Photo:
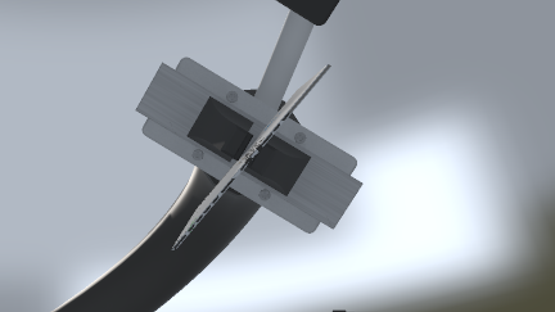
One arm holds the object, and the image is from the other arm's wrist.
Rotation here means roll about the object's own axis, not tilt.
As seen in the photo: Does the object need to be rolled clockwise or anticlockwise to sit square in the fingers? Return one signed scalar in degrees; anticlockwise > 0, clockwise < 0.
9
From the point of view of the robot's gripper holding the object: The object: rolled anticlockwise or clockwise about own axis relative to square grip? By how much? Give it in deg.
Anticlockwise, 9°
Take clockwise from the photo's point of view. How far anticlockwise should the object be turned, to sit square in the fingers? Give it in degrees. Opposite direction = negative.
9
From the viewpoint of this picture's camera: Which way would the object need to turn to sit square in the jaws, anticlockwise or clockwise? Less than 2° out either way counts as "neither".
Anticlockwise
